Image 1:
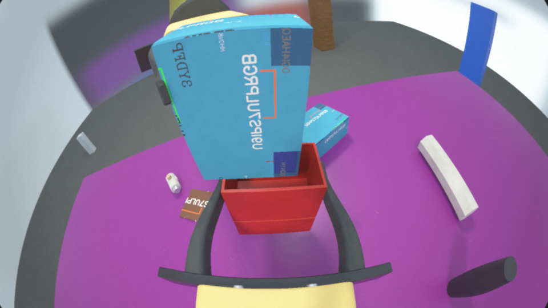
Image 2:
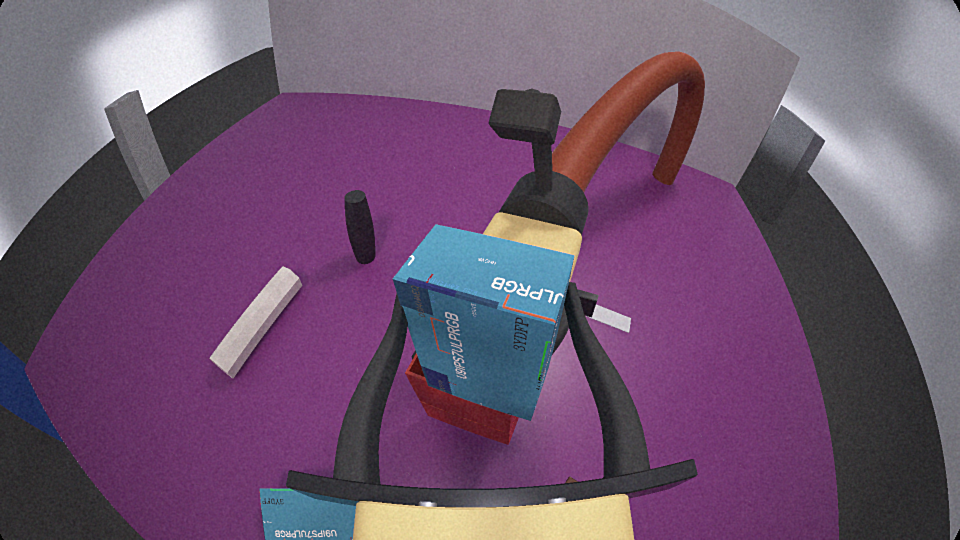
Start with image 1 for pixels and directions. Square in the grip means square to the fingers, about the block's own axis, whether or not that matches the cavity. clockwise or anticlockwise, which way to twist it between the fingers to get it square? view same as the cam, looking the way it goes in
anticlockwise

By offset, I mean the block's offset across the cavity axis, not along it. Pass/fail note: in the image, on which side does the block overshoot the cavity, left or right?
Left

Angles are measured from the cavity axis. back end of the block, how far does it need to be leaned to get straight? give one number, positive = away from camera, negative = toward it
+2°

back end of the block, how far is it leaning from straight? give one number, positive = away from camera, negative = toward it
-2°

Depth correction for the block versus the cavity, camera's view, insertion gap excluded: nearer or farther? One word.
nearer
